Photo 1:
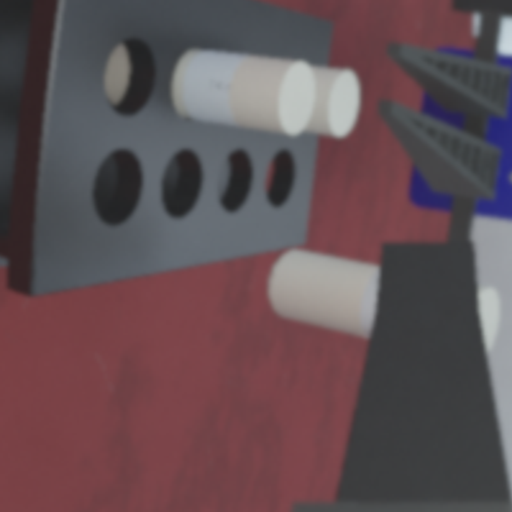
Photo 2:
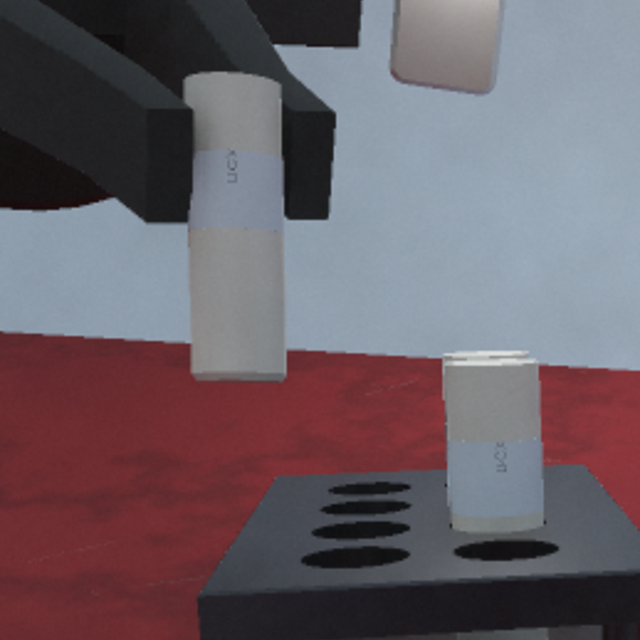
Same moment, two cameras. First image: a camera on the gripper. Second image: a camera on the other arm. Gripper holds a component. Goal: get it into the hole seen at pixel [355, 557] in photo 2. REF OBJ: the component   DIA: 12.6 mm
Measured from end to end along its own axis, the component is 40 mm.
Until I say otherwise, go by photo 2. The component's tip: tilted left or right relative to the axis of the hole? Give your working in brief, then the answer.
Tip at (240,381)
30 mm back along its center line: (234,159)
If it were straight, that would be at (223,156)
The difference has a component of 10.6 px right
At about 7.7 px/mm, that's 10.6 / 7.7 = 1.4 mm
Its tail end leans asin(1.4 / 30) = 3° that way, so its tip points left
=> Left
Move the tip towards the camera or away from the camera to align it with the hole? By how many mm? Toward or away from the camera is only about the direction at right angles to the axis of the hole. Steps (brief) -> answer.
Photo 2: tip at (240,381), hole at (355,557)
Photo 1: tip at (286,282), hole at (280,178)
Let g be the gap along the axis, d the offset away from photo 2's camera, and s the offset to the right in photo 2
s ≈ -13.0 mm
In photo 2 it looks 25.1 mm out along the axis: 0.98 g + 0.2 d + 0.01 s = 25.1
In photo 1 it looks 4.4 mm out along the axis: 0.87 g - 0.48 d - 0.1 s = 4.4
Solving: g = 19.8 mm, d = 29.3 mm
=> Towards, 29.3 mm
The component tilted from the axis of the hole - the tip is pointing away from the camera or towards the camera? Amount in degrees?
Towards, 6 degrees
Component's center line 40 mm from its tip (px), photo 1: (483,325)
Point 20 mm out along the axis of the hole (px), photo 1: (361,193)
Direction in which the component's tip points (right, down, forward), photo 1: [-0.89, -0.11, 0.43]
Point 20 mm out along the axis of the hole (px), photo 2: (345,394)
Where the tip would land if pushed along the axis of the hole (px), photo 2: (250,522)
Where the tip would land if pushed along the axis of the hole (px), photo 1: (200,261)
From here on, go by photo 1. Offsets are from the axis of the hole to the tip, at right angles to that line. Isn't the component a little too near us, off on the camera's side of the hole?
Yes
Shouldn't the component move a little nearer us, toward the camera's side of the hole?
No
